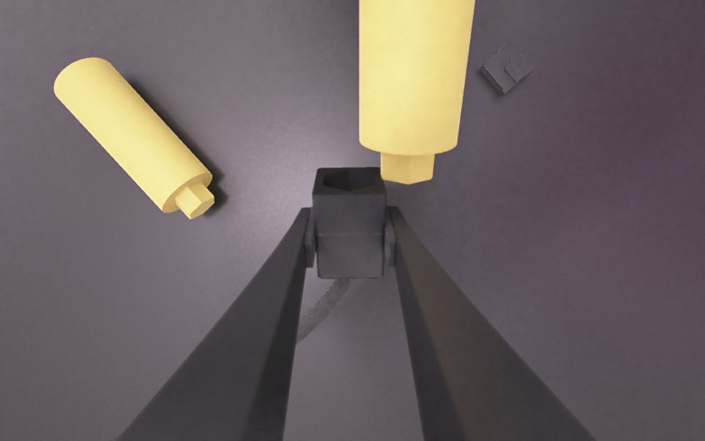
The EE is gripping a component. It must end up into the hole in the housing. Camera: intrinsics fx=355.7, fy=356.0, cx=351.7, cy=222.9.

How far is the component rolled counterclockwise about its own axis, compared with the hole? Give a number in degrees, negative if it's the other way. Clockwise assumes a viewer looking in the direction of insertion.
-3
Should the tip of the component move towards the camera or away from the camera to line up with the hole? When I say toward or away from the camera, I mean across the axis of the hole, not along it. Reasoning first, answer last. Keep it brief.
Tip at [405, 174], hole at [349, 179]
Gap along the axis ≈ 0.1 mm
Pushed straight in, it lands at [405, 175]
Its miss has a component of 5.5 px away from the camera
Scale that way ≈ 1.36 px/mm
Offset = 5.5 / 1.36 = 4.0 mm
Answer: Towards
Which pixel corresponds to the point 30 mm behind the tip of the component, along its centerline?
[413, 45]
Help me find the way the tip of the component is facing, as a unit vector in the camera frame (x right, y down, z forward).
[0.01, 0.89, 0.46]
